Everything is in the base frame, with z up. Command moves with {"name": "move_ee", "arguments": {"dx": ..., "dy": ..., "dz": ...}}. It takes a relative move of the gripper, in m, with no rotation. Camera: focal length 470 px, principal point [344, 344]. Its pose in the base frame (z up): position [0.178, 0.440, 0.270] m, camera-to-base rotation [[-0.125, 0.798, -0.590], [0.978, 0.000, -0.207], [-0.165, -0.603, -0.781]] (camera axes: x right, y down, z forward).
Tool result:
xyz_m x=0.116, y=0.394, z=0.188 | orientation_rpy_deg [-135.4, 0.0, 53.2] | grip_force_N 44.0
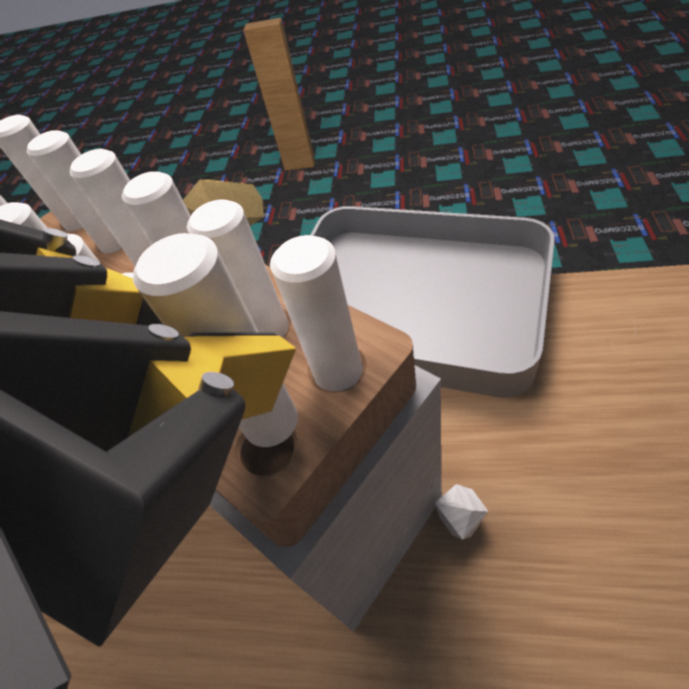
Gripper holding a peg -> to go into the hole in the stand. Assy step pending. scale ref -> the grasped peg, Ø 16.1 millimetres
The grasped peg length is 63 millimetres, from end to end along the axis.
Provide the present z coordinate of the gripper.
0.188
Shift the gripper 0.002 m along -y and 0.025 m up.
{"name": "move_ee", "arguments": {"dx": 0.000, "dy": -0.002, "dz": 0.025}}
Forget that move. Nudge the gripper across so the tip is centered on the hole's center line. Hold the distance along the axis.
{"name": "move_ee", "arguments": {"dx": 0.005, "dy": -0.003, "dz": 0.000}}
